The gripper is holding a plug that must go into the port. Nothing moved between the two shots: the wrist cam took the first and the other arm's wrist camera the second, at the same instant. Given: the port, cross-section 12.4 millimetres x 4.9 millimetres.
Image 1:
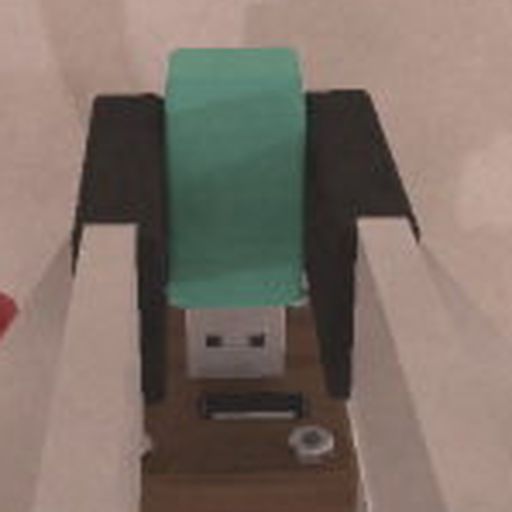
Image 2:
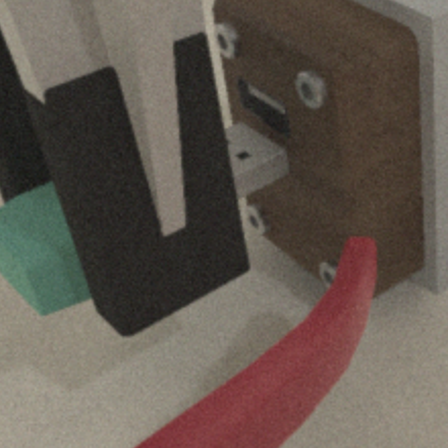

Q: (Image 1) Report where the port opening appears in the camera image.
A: (254, 406)
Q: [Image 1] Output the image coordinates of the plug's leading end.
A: (235, 369)
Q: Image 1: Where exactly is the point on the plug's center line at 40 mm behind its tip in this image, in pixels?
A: (233, 73)
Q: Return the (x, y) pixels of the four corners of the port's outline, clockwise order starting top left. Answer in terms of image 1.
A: (202, 396), (302, 394), (306, 417), (203, 418)
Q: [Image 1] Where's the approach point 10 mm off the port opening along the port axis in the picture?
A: (255, 338)
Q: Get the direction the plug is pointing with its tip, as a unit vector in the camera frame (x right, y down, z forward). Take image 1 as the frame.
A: [0.00, 0.97, 0.26]
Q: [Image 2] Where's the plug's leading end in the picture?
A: (265, 147)
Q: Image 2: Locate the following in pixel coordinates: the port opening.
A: (262, 106)
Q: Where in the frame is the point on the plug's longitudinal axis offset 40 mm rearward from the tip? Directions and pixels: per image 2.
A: (20, 263)
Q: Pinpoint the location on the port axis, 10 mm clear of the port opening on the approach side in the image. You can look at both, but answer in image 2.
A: (207, 129)
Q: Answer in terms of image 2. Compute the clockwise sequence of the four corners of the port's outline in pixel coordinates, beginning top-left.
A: (237, 77), (284, 106), (288, 134), (242, 105)
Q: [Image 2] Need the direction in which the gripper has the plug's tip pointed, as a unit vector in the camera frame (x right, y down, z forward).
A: [0.71, -0.45, 0.54]
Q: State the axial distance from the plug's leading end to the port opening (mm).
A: 1.8 mm
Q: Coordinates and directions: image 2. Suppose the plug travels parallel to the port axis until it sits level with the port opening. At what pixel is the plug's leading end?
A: (275, 142)
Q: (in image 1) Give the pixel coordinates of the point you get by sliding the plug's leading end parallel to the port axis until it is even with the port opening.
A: (235, 381)
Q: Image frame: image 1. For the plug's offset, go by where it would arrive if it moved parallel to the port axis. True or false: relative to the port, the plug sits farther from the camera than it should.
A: True
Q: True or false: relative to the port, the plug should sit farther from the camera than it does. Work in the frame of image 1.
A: False
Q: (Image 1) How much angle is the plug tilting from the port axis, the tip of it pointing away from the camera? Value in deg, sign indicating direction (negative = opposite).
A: 0
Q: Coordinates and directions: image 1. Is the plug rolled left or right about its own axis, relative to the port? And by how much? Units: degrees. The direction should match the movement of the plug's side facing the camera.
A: 0°
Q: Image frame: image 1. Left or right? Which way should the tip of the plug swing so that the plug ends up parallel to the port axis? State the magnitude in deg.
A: left, 1°
